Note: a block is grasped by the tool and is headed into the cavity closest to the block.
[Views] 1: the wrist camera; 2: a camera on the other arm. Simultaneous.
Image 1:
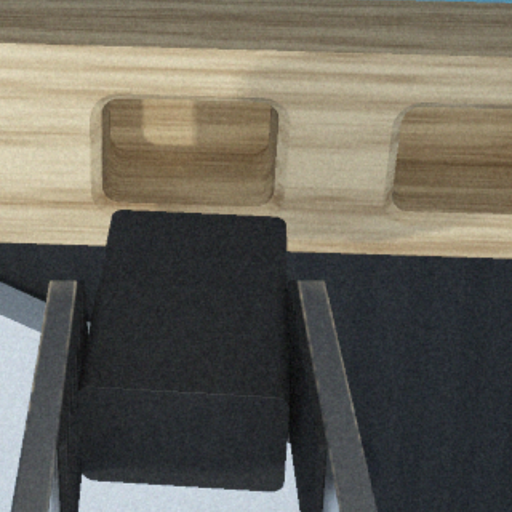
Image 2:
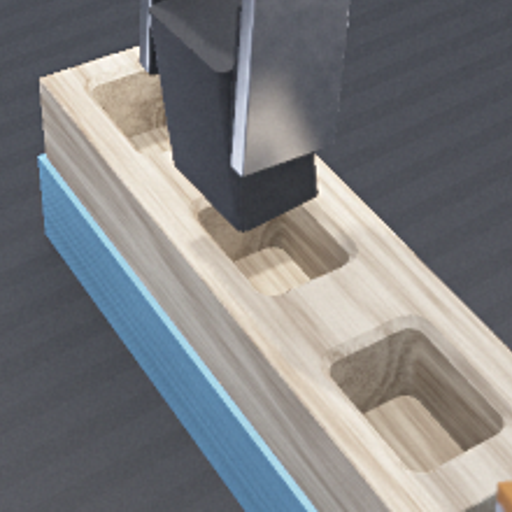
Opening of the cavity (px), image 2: (272, 230)
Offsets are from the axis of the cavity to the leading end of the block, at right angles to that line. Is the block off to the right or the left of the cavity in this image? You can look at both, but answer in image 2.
The left
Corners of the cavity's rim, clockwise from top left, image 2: (191, 206), (278, 172), (355, 254), (265, 293)
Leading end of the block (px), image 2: (244, 177)
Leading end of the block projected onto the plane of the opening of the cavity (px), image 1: (198, 195)
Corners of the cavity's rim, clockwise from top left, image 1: (100, 102), (280, 107), (273, 212), (101, 207)
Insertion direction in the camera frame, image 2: [-0.06, 0.85, 0.52]
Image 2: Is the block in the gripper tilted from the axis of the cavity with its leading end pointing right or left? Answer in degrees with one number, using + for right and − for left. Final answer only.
5.3
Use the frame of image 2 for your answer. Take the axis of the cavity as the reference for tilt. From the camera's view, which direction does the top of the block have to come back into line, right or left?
Right
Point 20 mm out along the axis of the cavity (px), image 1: (187, 218)
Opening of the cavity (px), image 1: (188, 159)
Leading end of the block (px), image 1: (197, 257)
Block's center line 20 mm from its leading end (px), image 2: (235, 103)
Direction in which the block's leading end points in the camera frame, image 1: [0.08, -0.52, 0.85]
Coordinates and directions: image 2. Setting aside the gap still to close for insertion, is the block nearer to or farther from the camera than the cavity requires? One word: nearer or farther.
nearer
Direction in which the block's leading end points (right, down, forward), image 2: [0.04, 0.85, 0.52]
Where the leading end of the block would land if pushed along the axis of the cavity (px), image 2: (245, 248)
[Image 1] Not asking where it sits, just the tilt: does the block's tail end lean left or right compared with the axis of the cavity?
Left
